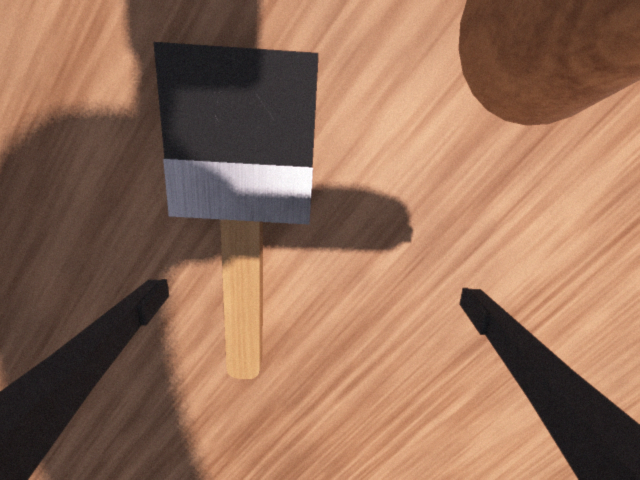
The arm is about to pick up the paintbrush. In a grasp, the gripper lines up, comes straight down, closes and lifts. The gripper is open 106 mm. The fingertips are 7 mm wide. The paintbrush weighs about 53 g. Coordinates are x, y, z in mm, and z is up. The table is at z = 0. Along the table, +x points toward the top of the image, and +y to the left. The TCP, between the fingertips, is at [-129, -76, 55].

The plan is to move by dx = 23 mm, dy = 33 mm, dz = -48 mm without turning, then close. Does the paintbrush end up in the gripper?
Yes

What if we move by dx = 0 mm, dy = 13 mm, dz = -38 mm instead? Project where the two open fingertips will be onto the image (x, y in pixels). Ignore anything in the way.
[174, 247] and [402, 253]

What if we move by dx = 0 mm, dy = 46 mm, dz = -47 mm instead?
[113, 240] and [331, 246]
